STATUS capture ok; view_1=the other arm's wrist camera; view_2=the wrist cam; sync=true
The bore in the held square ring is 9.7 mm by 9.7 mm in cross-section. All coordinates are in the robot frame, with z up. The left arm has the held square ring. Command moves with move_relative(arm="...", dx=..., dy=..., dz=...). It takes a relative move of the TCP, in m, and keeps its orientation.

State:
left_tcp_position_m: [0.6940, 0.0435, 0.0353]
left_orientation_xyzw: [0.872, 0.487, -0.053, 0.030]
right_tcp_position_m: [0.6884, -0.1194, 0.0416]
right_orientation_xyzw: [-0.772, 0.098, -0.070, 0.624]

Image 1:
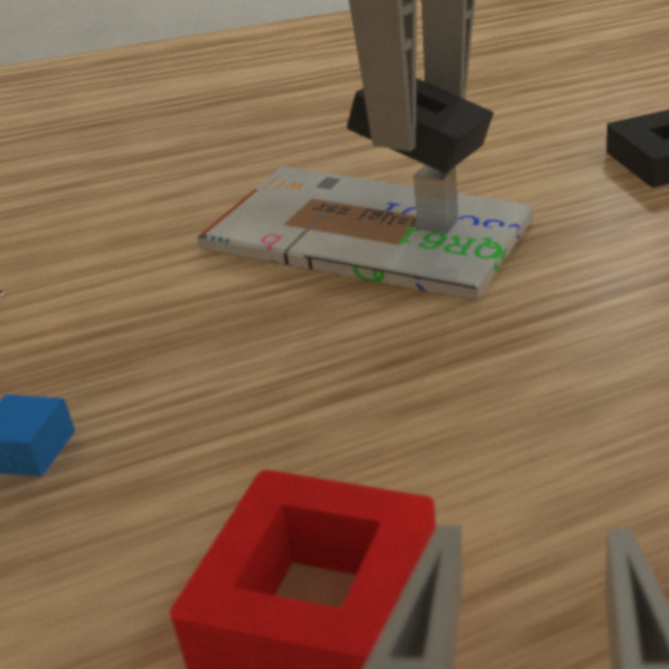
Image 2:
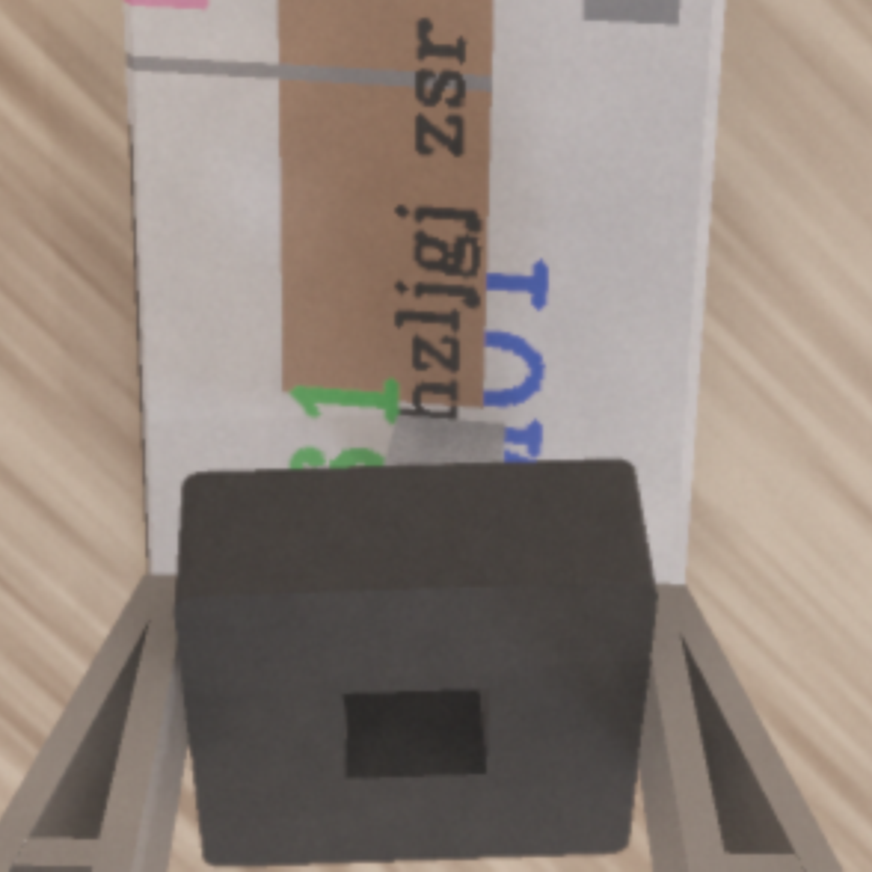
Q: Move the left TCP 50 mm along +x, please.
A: move_relative(arm="left", dx=0.0500, dy=0.0000, dz=0.0000)
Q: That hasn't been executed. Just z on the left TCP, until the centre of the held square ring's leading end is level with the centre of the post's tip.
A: move_relative(arm="left", dx=0.0000, dy=0.0000, dz=-0.0097)
